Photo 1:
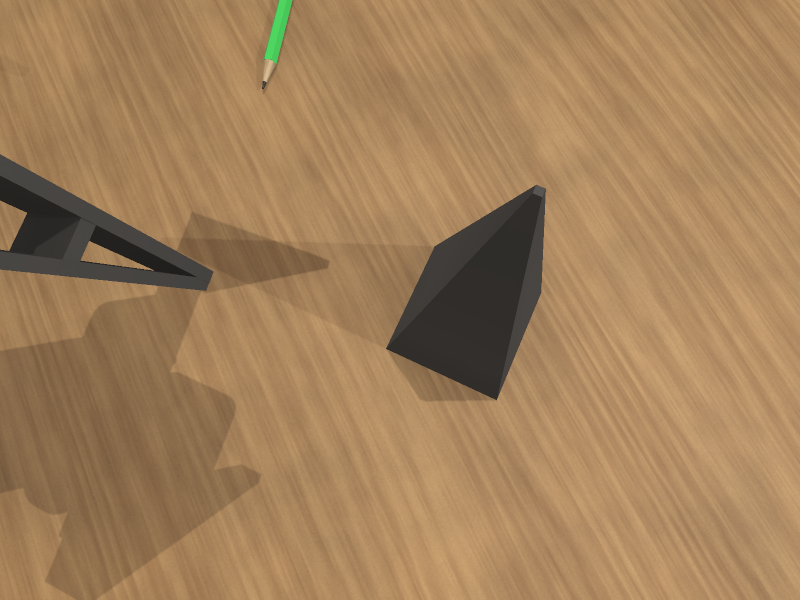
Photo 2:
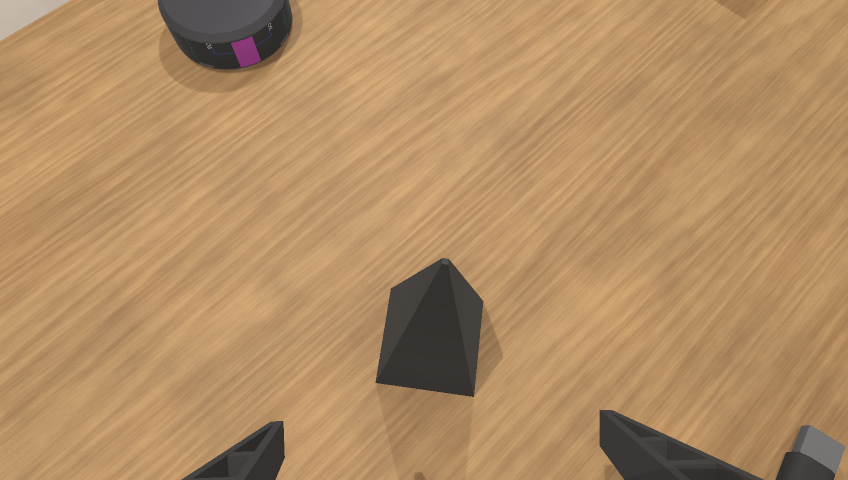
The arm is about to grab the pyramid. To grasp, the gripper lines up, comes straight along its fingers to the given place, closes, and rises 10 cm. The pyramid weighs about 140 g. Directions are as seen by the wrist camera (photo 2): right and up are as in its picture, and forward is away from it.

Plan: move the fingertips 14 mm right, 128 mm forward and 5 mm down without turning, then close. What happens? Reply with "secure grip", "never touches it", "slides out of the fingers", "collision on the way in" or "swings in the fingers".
secure grip
